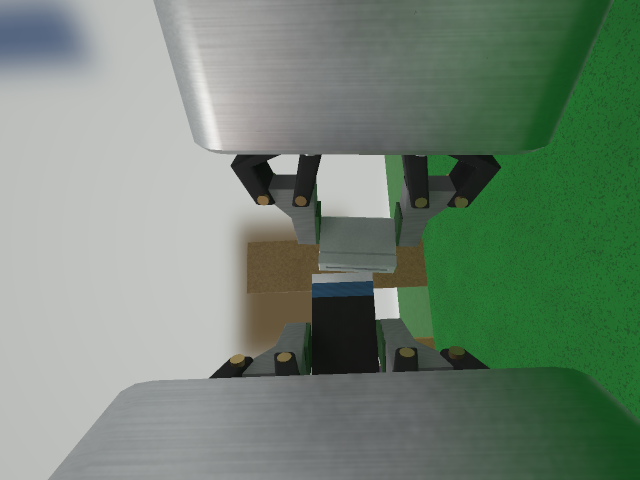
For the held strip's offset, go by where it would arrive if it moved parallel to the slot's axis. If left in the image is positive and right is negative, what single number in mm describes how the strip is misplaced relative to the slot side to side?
+6 mm
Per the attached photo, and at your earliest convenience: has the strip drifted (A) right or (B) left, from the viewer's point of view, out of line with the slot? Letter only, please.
B
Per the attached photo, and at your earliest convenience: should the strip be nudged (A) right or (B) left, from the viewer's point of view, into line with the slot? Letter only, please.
A
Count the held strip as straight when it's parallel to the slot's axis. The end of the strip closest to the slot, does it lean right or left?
It leans left.
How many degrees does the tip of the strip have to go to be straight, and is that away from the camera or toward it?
2°, away from the camera
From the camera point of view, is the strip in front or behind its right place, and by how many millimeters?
In front, 3 mm
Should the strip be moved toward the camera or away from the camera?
away from the camera
